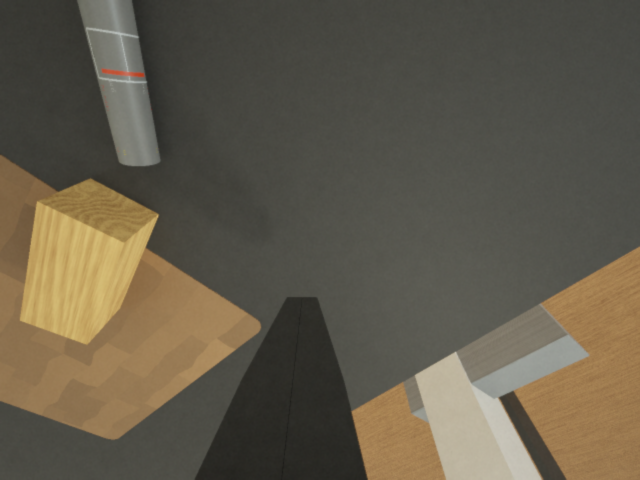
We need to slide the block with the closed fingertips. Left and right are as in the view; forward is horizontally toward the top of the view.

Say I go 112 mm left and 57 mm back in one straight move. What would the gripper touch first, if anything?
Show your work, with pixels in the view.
Path of the gripper's tip: (302, 306) to (128, 370)
Height above the table: 30 mm to 30 mm
Nothing is in the way.
Answer: Nothing
